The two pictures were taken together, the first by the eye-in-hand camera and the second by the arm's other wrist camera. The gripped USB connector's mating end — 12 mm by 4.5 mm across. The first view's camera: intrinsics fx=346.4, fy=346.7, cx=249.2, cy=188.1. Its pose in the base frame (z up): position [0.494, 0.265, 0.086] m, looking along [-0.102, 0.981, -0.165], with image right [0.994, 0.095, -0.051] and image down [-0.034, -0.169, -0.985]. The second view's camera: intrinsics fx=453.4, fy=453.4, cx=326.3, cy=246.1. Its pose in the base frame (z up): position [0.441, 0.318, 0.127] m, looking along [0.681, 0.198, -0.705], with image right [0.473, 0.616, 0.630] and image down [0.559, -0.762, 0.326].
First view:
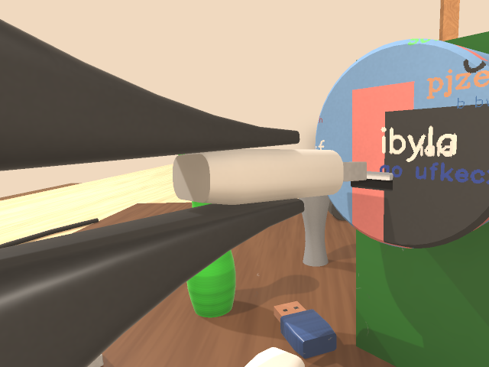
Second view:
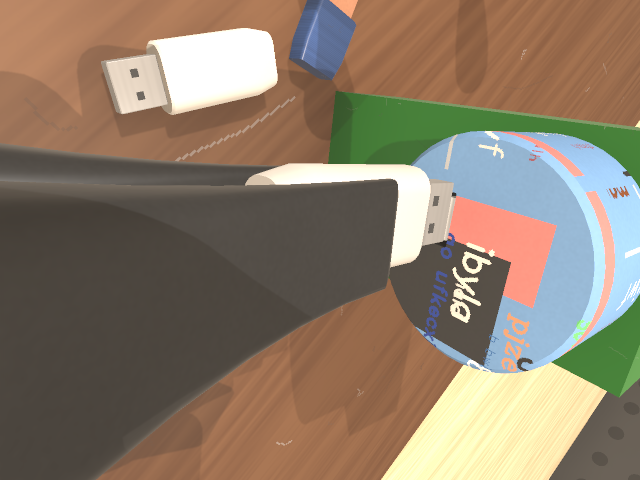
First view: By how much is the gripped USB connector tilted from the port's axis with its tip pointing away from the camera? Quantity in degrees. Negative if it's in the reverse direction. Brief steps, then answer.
If it were straight, the gripped USB connector would be seen about 36° from end-on
It's seen about 38° from end-on
Its rear end leans 38 - 36 = 2° farther from the camera, so its tip points closer to the camera
Final answer: -2
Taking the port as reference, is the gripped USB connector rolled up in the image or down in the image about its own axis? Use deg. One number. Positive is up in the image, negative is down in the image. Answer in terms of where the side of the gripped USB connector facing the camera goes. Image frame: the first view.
3
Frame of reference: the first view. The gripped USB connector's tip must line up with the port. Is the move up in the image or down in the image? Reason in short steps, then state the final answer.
Tip at (347, 170), port at (370, 180)
Gap along the axis ≈ 5.8 mm
Pushed straight in, it lands at (360, 168)
Its miss has a component of 14.0 px up in the image
Scale that way ≈ 3.78 px/mm
Offset = 14.0 / 3.78 = 3.7 mm
Final answer: Down
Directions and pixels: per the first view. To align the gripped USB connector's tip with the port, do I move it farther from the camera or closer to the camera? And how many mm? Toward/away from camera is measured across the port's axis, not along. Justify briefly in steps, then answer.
The first view: tip at (347, 170), port at (370, 180)
The second view: tip at (439, 210), port at (442, 218)
Let g be the gap along the axis, d the offset away from the first view's camera, and s the offset downward in the first view
s ≈ -3.7 mm
In the first view it looks 5.0 mm out along the axis: 0.54 g + 0.84 d + 0.03 s = 5.0
In the second view it looks 0.3 mm out along the axis: 0.6 g - 0.14 d + 0.79 s = 0.3
Solving: g = 5.9 mm, d = 2.3 mm
Final answer: Closer, 2.3 mm
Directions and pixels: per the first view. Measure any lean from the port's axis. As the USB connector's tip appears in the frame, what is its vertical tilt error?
Tip tilted down
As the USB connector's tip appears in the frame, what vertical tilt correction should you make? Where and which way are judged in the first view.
Tip tilted up
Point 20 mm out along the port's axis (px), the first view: (321, 191)
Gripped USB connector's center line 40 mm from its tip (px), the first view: (211, 176)
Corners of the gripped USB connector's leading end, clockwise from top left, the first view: (328, 162), (367, 161), (367, 180), (328, 178)
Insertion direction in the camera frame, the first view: [0.77, -0.14, 0.62]
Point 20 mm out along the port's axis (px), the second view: (377, 228)
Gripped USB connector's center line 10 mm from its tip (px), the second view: (410, 213)
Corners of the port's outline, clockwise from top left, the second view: (438, 187), (456, 193), (445, 248), (428, 241)
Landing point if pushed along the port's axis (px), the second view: (456, 207)
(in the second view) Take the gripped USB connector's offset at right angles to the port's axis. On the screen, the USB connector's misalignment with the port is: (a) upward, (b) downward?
(a) upward
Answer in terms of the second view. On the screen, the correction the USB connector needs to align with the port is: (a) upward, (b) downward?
(b) downward
